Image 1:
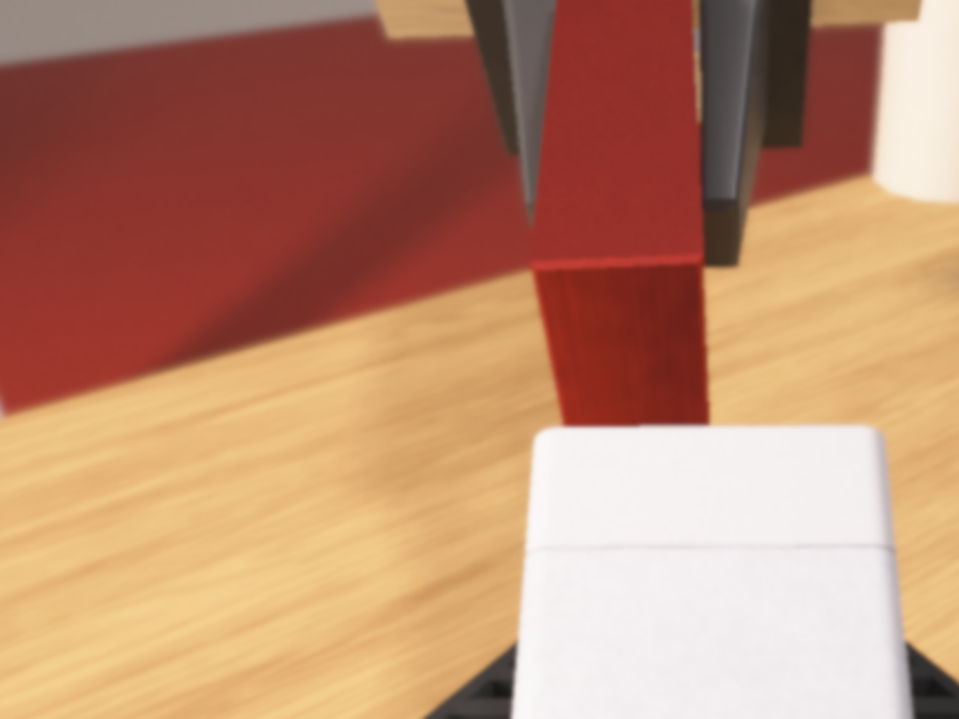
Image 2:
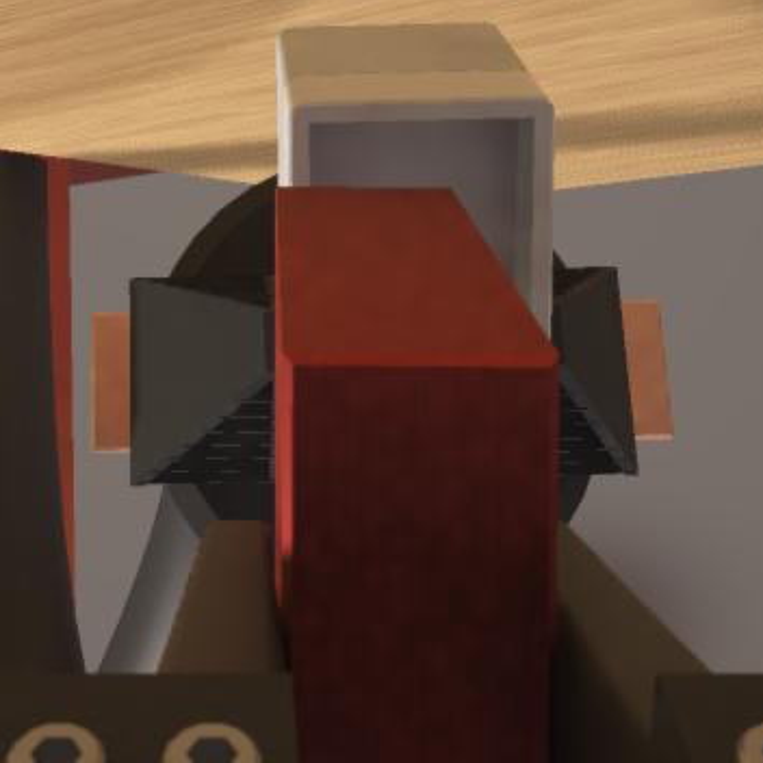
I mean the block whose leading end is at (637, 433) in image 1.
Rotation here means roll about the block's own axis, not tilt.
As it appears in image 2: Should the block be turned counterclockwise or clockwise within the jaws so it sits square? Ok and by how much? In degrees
0°
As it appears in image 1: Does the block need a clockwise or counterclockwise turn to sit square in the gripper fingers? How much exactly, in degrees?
0°
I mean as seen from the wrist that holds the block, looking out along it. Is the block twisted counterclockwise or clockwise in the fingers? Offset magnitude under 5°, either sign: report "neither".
neither
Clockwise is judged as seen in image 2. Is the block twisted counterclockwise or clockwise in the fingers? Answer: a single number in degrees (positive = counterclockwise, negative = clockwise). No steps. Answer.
0
